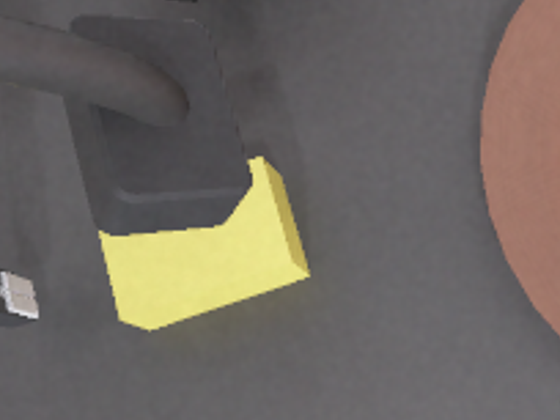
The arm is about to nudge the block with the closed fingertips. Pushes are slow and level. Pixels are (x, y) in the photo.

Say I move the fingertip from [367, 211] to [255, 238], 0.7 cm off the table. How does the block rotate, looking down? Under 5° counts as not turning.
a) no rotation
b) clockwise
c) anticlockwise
a
